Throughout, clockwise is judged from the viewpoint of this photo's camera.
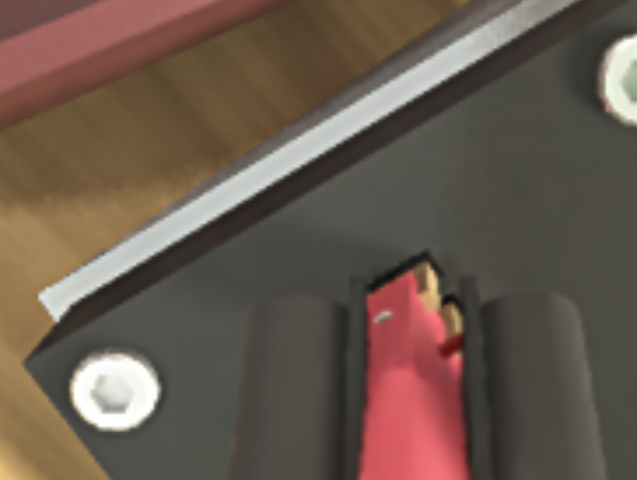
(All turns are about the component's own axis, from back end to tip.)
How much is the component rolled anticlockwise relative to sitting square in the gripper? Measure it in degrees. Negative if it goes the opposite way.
30
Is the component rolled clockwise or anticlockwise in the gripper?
Anticlockwise
